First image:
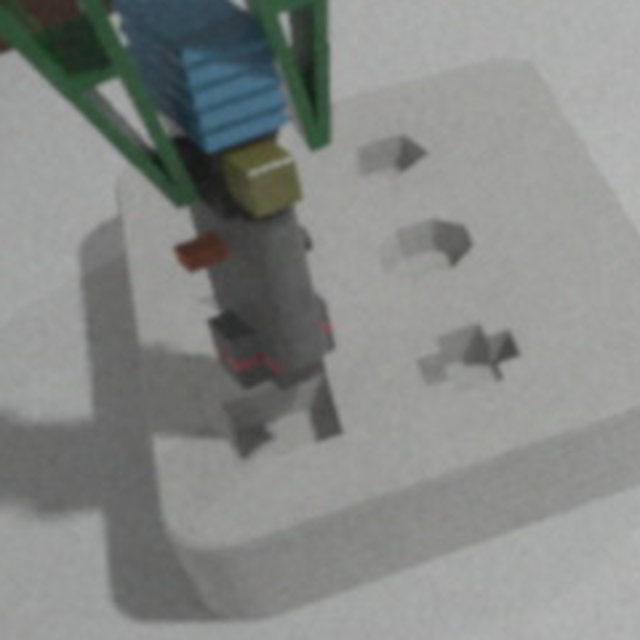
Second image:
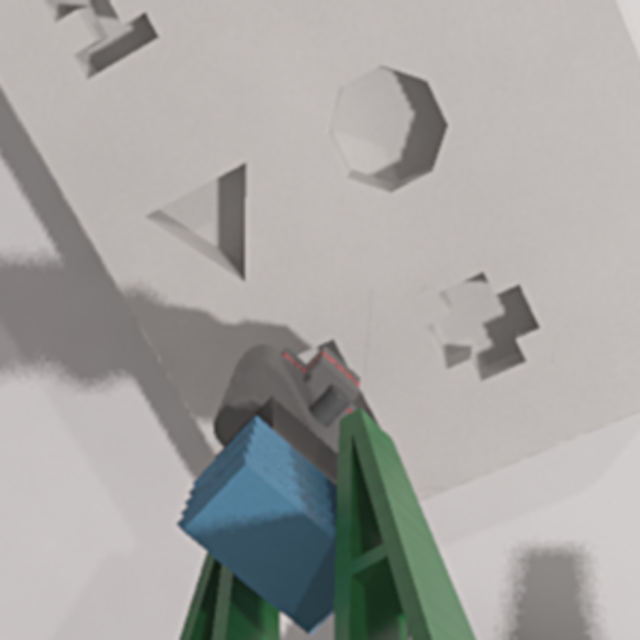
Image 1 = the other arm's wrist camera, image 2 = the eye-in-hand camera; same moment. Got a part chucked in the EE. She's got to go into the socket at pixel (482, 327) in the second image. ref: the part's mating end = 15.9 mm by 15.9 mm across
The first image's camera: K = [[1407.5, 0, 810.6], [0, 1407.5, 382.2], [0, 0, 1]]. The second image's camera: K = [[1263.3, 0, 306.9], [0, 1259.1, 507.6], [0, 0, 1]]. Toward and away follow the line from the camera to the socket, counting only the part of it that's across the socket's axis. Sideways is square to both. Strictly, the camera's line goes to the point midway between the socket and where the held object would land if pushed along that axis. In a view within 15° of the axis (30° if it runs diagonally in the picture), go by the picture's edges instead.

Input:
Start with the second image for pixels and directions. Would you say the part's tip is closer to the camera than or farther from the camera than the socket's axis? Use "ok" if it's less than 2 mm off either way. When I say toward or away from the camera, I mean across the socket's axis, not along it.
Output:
Farther
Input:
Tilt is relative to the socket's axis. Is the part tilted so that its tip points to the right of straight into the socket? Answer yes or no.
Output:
no
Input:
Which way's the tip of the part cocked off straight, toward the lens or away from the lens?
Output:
Away
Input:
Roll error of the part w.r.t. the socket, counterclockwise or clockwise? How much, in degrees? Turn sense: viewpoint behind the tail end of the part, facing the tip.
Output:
20.2 degrees counterclockwise
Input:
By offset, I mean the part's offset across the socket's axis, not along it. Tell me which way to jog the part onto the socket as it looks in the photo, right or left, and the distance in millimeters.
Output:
Right, 23.1 millimeters
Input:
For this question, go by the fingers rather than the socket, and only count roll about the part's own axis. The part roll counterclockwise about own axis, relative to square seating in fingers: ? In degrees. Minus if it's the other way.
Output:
10.6
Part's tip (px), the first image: (279, 359)
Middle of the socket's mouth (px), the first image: (468, 357)
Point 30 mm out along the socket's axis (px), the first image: (423, 210)
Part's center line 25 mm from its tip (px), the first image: (245, 228)
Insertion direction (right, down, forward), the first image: [0.06, 0.73, 0.68]
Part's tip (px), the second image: (308, 395)
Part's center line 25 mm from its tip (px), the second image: (298, 449)
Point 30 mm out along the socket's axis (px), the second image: (473, 393)
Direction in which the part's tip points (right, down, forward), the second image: [0.06, -0.38, 0.92]
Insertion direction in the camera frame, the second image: [0.16, -0.43, 0.89]
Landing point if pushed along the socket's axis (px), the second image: (316, 377)
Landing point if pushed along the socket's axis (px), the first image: (296, 398)
